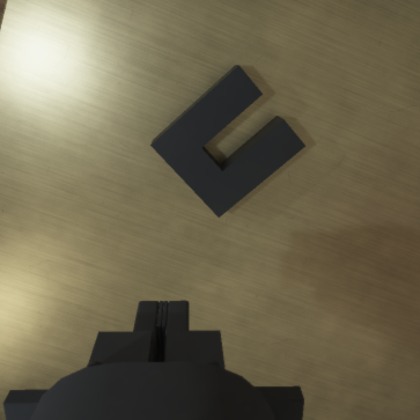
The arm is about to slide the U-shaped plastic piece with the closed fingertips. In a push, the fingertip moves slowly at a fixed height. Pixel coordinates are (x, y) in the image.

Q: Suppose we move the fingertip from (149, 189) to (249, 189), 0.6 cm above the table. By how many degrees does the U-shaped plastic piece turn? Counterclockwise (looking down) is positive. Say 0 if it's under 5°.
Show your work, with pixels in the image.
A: In the image, it goes mostly right.
The center of mass is at (223, 145).
The push's line passes below the center of mass.
Pushing right, below the center of mass, turns it counterclockwise.
Answer: 35
